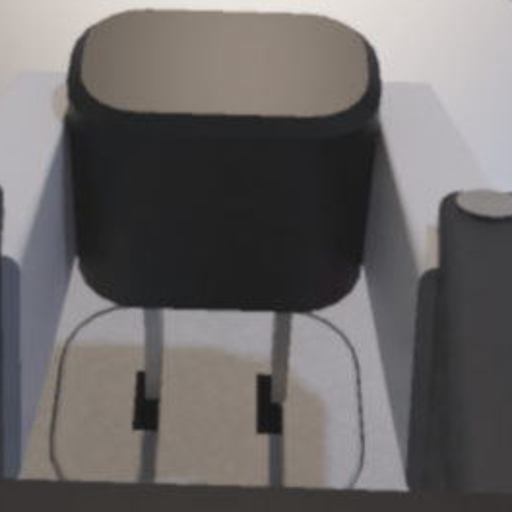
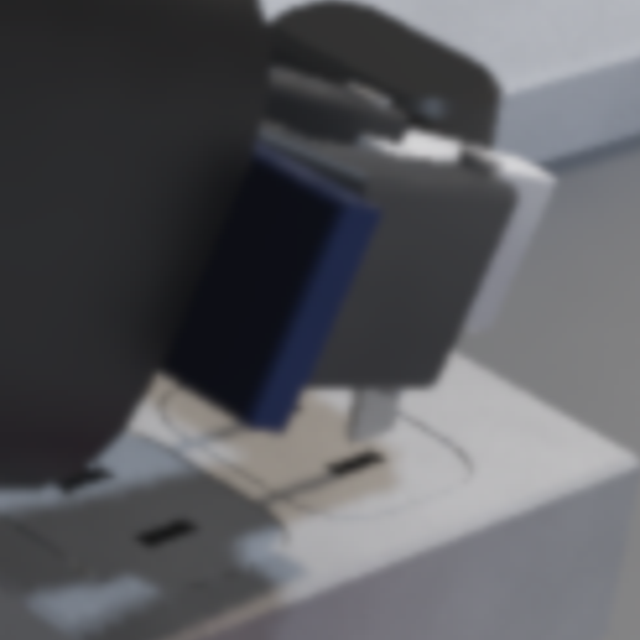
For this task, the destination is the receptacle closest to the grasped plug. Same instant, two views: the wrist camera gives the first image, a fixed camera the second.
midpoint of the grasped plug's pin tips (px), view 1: [216, 376]
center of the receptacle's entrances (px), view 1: [208, 401]
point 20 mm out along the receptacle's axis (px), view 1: [211, 269]
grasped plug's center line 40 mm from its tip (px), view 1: [224, 87]
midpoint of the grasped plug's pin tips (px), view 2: [327, 411]
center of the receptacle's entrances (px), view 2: [314, 437]
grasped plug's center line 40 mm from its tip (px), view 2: [379, 75]
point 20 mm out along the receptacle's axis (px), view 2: [343, 273]
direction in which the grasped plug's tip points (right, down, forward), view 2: [-0.14, 0.88, 0.46]
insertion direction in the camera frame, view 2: [-0.16, 0.88, 0.44]
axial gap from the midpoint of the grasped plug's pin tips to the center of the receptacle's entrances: 3.6 mm
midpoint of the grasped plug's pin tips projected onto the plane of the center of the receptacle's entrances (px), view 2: [322, 439]
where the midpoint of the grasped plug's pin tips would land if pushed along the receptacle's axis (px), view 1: [215, 398]

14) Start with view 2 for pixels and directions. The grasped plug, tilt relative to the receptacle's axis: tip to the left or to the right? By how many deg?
right, 1 deg

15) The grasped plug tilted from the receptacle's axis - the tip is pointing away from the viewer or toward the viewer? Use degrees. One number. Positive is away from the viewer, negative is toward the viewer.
+1

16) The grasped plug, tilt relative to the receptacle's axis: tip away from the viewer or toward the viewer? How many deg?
away, 1 deg

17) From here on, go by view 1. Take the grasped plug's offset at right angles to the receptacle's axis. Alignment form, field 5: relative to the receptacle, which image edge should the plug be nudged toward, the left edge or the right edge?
Left edge

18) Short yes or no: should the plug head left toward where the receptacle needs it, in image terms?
Yes
